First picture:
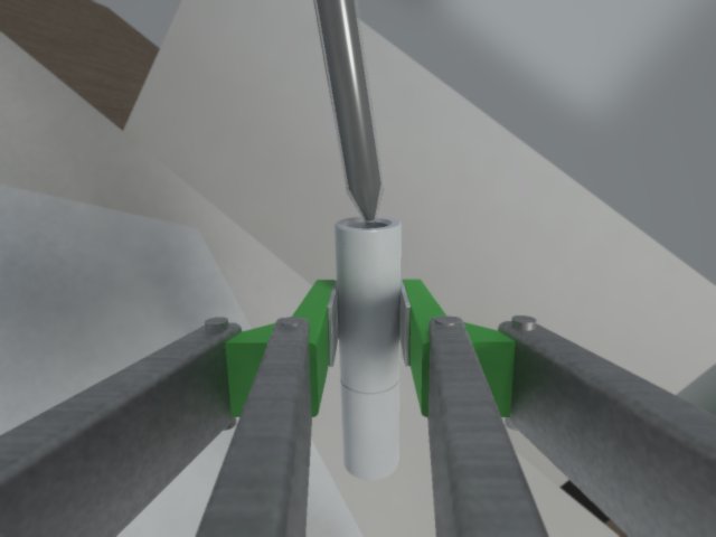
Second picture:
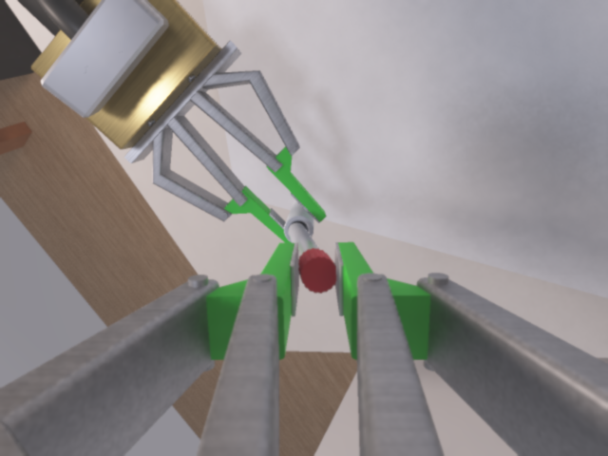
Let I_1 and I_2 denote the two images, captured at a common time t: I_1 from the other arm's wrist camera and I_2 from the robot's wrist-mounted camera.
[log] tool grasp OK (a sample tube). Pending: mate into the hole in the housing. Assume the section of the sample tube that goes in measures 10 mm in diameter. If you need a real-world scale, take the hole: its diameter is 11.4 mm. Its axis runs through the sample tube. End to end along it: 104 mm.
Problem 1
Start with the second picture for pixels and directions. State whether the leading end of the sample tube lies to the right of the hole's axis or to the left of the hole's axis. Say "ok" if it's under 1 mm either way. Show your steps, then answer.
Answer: Tip at (295, 229), hole at (298, 230)
Gap along the axis ≈ 0.3 mm
Pushed straight in, it lands at (295, 229)
Its miss has a component of 3.2 px left
Scale that way ≈ 1.65 px/mm
Offset = 3.2 / 1.65 = 1.9 mm
So: Left
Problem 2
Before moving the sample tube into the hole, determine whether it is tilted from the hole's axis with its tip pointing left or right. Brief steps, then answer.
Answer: Tip at (295, 229)
50 mm back along its center line: (303, 244)
If it were straight, that would be at (290, 252)
The difference has a component of 13.5 px right
At about 2.12 px/mm, that's 13.5 / 2.12 = 6.4 mm
Its rear end leans asin(6.4 / 50) = 7° that way, so its tip points left
So: Left
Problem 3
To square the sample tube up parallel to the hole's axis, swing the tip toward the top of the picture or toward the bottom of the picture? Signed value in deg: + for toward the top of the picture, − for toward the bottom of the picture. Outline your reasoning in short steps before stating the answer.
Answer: Tip at (295, 229)
50 mm back along its center line: (303, 244)
If it were straight, that would be at (290, 252)
The difference has a component of 7.9 px toward the top of the picture
At about 2.05 px/mm, that's 7.9 / 2.05 = 3.9 mm
Its rear end leans asin(3.9 / 50) = 4° that way, so its tip points toward the bottom of the picture
So: 4
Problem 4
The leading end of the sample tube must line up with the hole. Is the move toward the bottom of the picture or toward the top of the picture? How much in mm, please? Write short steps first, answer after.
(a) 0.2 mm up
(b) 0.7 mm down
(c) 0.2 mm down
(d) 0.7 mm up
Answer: Tip at (295, 229), hole at (298, 230)
Gap along the axis ≈ 0.3 mm
Pushed straight in, it lands at (295, 229)
Its miss has a component of 1.2 px toward the top of the picture
Scale that way ≈ 1.61 px/mm
Offset = 1.2 / 1.61 = 0.7 mm
So: b
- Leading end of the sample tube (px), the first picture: (370, 223)
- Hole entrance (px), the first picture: (367, 222)
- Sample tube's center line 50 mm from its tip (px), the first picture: (337, 14)
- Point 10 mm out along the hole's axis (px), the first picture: (367, 185)
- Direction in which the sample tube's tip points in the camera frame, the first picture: [0.16, 0.95, 0.28]
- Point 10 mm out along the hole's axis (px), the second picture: (298, 234)
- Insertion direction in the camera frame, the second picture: [0.03, -0.22, 0.98]
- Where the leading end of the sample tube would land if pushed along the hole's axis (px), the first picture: (370, 224)
